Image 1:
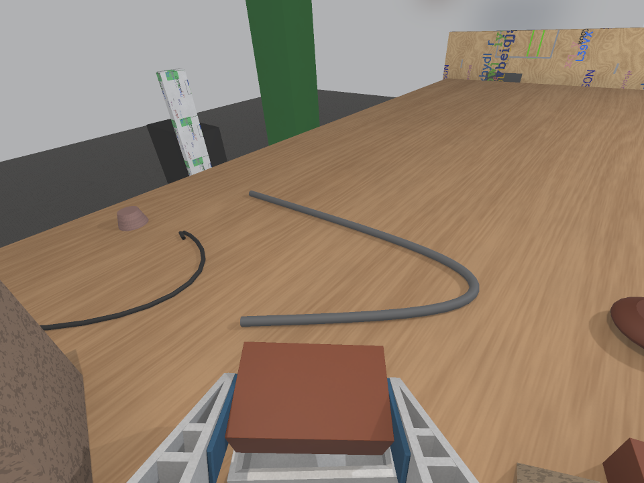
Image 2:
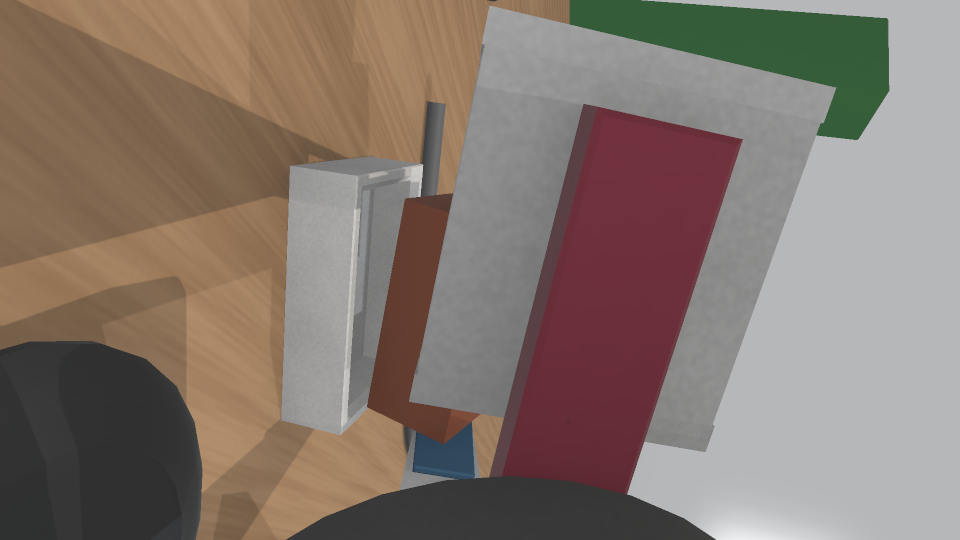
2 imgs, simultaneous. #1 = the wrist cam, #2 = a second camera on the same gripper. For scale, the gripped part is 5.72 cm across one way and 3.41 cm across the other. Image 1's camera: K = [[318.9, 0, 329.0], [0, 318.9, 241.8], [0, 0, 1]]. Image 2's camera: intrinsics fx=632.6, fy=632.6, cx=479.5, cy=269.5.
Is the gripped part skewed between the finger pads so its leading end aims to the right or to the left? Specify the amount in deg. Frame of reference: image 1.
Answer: 0°
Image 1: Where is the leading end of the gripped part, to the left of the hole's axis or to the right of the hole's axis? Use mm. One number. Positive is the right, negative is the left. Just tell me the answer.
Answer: -0.5
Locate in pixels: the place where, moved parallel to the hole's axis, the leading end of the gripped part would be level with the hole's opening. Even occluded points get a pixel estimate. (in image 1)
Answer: [313, 418]
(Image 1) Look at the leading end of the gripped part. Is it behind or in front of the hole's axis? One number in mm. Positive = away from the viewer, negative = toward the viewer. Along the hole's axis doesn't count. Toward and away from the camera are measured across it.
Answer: 0.4
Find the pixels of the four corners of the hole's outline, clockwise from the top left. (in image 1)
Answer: [256, 384], [375, 380], [386, 463], [240, 466]
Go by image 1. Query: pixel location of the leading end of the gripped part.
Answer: [311, 406]
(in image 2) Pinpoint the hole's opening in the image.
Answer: [385, 290]
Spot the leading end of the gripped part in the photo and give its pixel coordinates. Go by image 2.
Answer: [420, 294]
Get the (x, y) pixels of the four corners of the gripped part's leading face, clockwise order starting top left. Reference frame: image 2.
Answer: [404, 198], [469, 191], [432, 368], [366, 407]
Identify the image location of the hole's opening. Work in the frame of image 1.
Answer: [314, 419]
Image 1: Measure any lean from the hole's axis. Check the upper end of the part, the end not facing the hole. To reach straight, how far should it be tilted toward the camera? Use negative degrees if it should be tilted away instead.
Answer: -12°
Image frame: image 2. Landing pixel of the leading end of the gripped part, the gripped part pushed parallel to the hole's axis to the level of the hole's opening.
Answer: [386, 288]
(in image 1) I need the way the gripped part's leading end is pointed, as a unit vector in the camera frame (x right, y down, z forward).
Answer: [-0.05, 0.69, 0.73]
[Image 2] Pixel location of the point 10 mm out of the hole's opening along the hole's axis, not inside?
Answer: [419, 296]
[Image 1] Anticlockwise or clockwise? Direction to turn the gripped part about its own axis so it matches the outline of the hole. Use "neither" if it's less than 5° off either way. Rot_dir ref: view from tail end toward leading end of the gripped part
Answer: neither
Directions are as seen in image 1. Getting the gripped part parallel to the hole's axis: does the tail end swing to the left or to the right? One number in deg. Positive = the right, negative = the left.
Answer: -4
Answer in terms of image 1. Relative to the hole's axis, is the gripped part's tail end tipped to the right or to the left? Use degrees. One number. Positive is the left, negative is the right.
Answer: -4
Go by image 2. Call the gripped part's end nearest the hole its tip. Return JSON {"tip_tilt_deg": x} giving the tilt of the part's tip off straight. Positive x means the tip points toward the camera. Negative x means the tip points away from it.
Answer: {"tip_tilt_deg": -9}
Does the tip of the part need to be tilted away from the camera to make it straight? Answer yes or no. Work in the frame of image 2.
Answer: no
